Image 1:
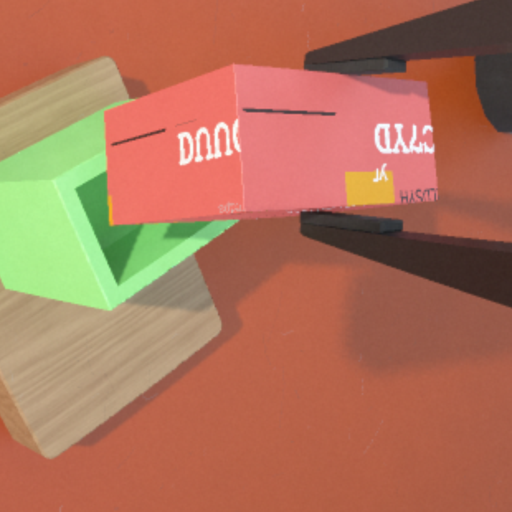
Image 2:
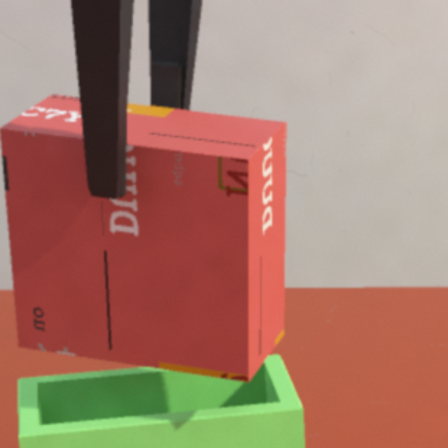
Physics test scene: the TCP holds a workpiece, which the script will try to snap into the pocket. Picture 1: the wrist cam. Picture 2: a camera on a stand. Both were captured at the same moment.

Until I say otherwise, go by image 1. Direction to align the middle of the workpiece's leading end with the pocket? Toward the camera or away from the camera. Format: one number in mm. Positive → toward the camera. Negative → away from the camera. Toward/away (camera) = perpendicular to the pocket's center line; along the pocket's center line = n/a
-2.1
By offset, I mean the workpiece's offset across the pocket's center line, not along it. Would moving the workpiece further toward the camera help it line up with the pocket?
No
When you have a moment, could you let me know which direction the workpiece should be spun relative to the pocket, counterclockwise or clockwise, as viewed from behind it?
Counterclockwise
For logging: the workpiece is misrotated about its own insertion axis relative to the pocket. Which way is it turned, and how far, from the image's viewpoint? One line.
clockwise 26 degrees
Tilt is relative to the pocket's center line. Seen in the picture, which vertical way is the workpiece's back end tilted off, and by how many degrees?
Up, 4°
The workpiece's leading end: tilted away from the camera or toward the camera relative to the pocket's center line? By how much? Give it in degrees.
5° away
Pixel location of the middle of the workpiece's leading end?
(204, 167)
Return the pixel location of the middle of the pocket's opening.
(176, 188)
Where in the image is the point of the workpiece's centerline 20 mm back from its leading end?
(260, 156)
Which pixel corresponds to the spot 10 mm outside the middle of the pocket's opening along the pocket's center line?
(203, 187)
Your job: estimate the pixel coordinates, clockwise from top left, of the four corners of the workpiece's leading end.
(103, 111), (283, 118), (291, 216), (109, 225)
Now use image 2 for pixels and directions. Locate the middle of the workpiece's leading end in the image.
(153, 341)
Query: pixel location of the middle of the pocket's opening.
(156, 392)
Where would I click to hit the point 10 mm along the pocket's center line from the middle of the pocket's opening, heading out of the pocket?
(152, 347)
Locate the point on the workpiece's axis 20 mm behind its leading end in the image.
(149, 249)
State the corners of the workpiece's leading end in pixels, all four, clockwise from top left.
(18, 347), (66, 302), (284, 335), (248, 382)
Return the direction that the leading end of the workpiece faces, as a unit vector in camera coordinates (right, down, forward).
[-0.04, 0.84, 0.54]
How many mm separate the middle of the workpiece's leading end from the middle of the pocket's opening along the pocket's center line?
13.2 mm
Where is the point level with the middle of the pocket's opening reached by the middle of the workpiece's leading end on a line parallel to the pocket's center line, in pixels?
(158, 400)
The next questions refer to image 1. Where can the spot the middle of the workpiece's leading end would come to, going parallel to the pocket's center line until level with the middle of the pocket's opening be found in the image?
(168, 170)
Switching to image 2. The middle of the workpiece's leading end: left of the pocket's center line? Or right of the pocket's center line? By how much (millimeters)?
0.3 mm right
